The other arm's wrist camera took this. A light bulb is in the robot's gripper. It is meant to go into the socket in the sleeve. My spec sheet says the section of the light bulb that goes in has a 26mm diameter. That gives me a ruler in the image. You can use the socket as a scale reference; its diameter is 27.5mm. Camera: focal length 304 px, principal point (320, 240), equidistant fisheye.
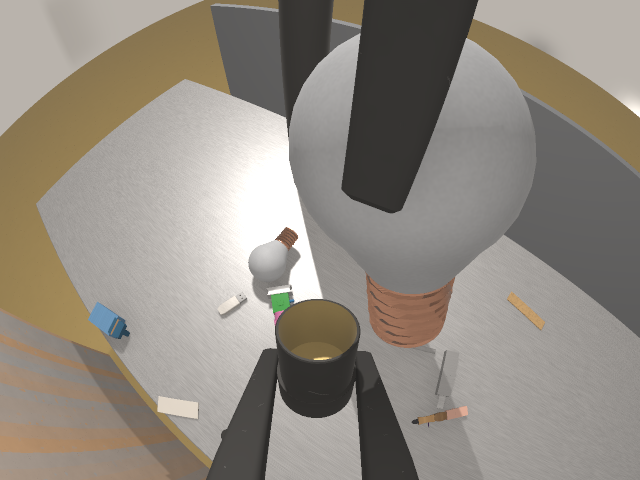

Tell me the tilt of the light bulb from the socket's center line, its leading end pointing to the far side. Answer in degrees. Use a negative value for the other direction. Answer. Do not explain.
+6
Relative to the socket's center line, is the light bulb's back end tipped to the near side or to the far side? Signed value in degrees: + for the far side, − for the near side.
-6
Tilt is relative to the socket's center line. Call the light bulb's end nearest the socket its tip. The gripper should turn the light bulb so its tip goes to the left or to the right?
So the tip goes to the left.
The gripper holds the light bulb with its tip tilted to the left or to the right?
The tip is tilted to the right.
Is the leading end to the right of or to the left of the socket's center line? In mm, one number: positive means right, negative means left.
+29.4
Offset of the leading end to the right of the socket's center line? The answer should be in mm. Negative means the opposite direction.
+29.4
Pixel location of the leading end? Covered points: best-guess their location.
(407, 317)
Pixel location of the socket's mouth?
(317, 327)
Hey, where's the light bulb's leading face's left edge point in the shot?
(372, 315)
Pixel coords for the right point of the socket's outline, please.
(356, 334)
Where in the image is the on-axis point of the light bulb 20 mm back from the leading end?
(410, 274)
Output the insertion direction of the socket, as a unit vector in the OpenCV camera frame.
[-0.02, 0.84, 0.55]
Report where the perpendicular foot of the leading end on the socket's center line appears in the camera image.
(318, 310)
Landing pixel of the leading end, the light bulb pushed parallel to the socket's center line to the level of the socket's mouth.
(401, 333)
